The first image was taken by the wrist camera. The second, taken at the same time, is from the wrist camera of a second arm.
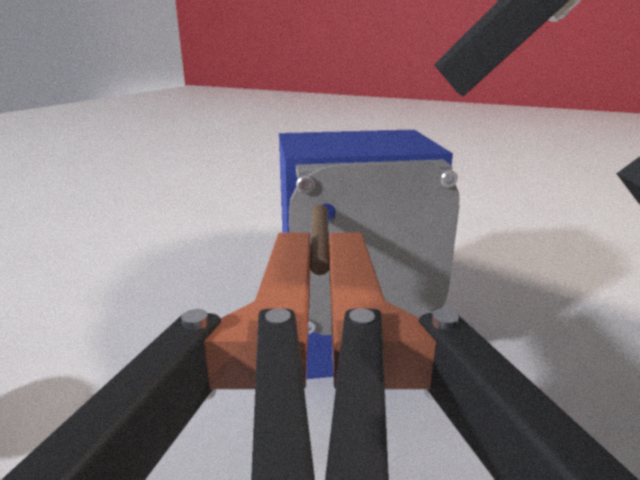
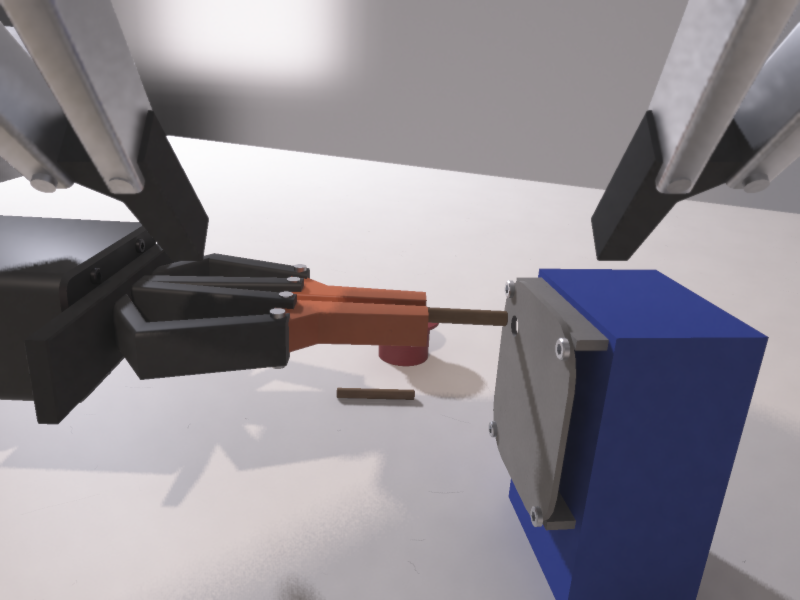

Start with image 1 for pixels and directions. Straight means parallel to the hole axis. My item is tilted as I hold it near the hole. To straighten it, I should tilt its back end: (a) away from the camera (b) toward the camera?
a

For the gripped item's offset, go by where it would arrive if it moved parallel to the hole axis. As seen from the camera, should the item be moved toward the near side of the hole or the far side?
far

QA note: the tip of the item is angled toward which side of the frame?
Right
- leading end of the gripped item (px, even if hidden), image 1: (320, 211)
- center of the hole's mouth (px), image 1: (326, 213)
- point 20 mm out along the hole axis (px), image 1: (335, 237)
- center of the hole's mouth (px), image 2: (514, 325)
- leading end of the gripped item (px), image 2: (506, 318)
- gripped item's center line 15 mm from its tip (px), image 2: (462, 316)
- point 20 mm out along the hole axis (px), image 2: (455, 326)
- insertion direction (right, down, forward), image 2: [0.99, 0.00, 0.14]
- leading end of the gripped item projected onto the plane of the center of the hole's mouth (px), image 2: (512, 318)
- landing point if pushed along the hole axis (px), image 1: (319, 209)

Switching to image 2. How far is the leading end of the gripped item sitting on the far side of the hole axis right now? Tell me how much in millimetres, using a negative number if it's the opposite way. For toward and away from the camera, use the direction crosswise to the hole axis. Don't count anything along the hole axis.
2

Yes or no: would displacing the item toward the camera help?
Yes
